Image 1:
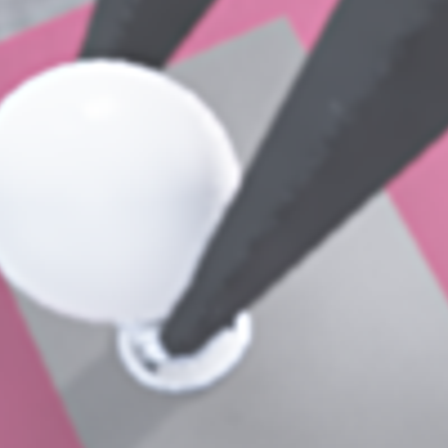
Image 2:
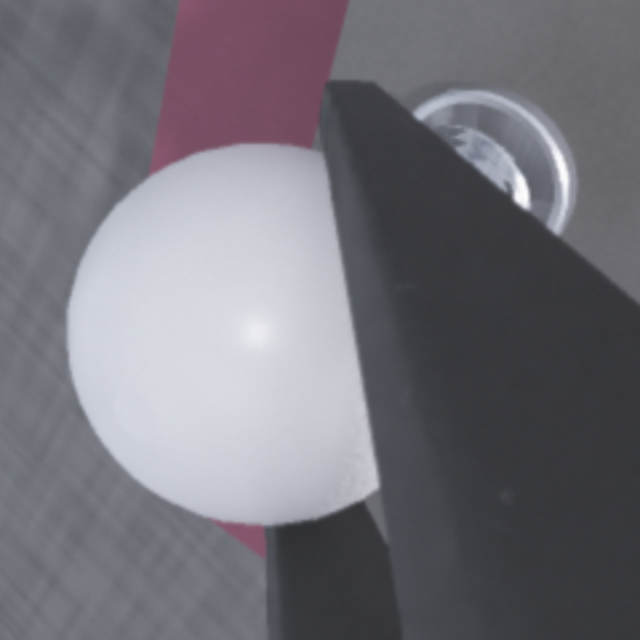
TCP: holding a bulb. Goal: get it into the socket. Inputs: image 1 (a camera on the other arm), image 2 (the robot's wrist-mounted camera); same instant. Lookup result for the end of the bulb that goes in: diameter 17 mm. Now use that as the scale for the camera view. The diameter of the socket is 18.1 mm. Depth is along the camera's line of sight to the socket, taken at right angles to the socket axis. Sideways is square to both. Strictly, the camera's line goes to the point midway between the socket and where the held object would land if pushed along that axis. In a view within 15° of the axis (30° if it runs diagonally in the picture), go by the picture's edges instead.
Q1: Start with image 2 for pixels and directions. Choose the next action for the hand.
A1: It's lined up and straight, so guide it straight in.
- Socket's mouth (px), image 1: [182, 330]
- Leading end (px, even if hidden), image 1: [179, 321]
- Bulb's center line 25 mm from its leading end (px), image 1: [135, 241]
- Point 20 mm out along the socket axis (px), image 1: [148, 268]
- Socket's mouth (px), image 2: [475, 180]
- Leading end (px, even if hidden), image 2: [462, 194]
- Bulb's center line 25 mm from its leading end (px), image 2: [334, 280]
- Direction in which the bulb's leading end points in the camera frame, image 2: [0.71, -0.38, 0.59]
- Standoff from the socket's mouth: 3 mm
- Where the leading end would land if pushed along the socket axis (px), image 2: [476, 184]
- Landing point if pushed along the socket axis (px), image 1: [184, 331]
